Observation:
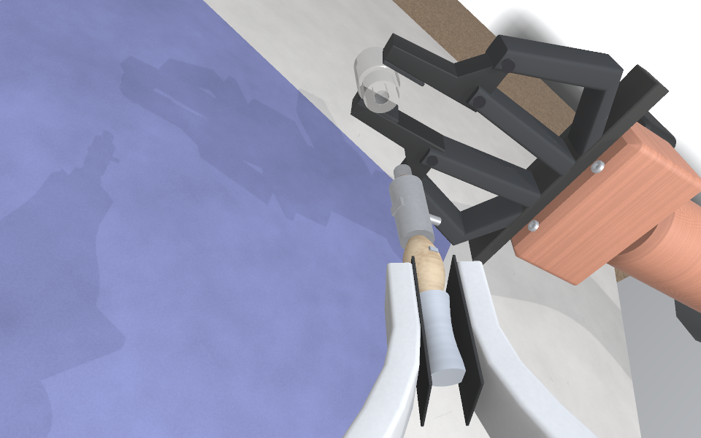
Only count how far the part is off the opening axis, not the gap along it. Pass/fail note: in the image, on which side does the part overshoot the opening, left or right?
Right
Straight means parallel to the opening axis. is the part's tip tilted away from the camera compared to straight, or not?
no
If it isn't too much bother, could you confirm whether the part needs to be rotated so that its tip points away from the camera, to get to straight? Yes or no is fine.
Yes
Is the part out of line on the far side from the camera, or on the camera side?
On the far side from the camera, 1.2 mm.
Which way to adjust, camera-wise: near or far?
Near.
